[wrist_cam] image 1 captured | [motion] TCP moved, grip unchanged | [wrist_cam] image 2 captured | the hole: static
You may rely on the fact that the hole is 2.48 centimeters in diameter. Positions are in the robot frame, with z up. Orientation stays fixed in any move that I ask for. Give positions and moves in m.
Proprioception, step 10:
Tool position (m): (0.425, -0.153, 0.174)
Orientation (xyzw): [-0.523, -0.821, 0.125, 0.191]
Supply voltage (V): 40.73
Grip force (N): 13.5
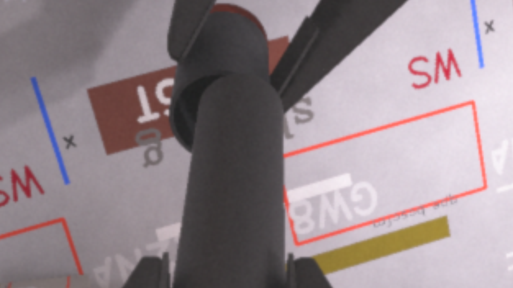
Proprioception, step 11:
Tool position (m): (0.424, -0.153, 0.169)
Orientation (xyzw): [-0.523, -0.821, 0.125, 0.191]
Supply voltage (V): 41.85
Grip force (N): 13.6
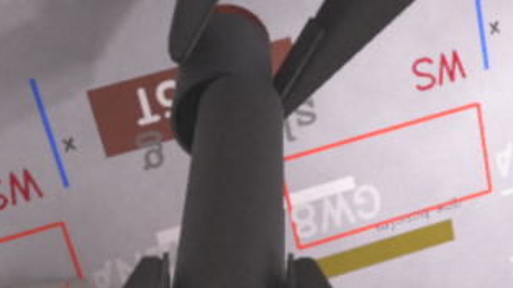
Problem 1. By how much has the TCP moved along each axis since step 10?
(-0.001, 0.000, -0.005)

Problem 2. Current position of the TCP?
(0.424, -0.153, 0.169)

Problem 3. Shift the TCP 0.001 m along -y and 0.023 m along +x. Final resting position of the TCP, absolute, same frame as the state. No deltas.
(0.447, -0.154, 0.169)

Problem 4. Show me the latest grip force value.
13.6 N
